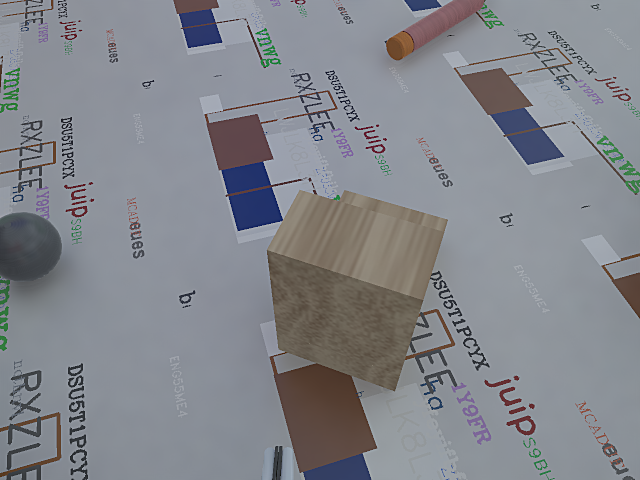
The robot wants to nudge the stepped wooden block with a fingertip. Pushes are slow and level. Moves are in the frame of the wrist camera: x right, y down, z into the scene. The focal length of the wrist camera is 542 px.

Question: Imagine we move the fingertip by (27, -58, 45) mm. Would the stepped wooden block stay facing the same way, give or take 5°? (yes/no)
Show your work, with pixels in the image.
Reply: The push goes from (279, 468) to (358, 268).
In the image, it goes mostly up.
The center of mass is at (359, 284). Projected to the push's height, it's at (362, 262).
The push's line passes through the center of mass.
Pushing up, through the center of mass, slides it with almost no turn.
Answer: yes
